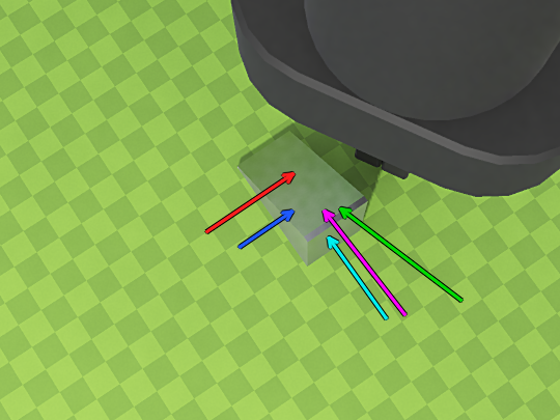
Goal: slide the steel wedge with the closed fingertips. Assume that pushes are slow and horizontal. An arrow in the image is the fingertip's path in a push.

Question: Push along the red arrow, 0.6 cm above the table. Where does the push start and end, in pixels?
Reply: From (206, 231) to (292, 174)

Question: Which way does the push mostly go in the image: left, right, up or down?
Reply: right

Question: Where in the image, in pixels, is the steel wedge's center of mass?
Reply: (308, 203)

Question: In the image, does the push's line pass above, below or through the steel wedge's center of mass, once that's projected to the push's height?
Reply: Above it

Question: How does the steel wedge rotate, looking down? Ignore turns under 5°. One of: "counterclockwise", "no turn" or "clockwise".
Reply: clockwise
